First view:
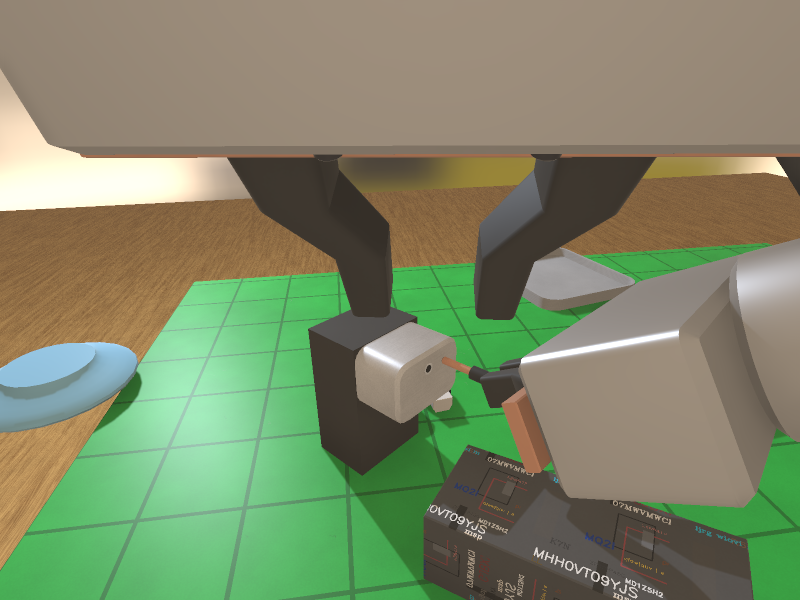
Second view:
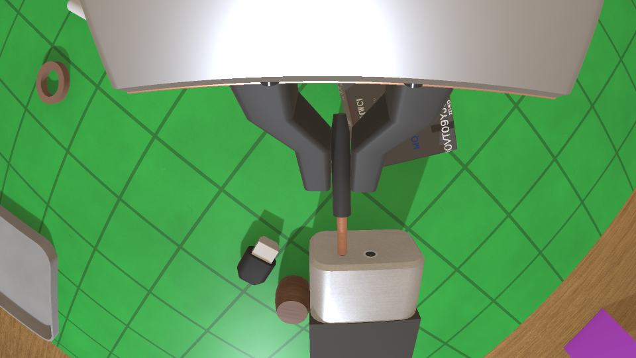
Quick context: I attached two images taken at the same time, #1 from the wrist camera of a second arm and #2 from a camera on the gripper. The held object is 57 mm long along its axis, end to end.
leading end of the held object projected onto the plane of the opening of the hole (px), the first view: (442, 359)
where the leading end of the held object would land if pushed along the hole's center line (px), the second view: (342, 254)
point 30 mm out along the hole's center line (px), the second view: (374, 185)
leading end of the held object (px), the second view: (342, 254)
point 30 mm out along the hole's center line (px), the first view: (478, 391)
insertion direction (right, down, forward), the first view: [-0.74, -0.27, 0.62]
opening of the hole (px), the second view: (370, 254)
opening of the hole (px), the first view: (428, 368)
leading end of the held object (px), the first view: (443, 359)
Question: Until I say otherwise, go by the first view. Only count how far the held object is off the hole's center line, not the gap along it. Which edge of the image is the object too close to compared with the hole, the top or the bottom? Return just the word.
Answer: top
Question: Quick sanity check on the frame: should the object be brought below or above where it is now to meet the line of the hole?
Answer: Below
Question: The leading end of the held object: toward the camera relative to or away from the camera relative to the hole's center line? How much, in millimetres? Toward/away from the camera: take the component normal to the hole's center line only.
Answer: away, 9 mm
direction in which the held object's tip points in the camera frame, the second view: [0.04, 0.96, 0.27]
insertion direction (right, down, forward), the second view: [0.00, 0.96, 0.30]
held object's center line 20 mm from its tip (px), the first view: (475, 373)
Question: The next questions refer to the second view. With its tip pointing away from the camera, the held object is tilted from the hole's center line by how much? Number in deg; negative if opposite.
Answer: -1
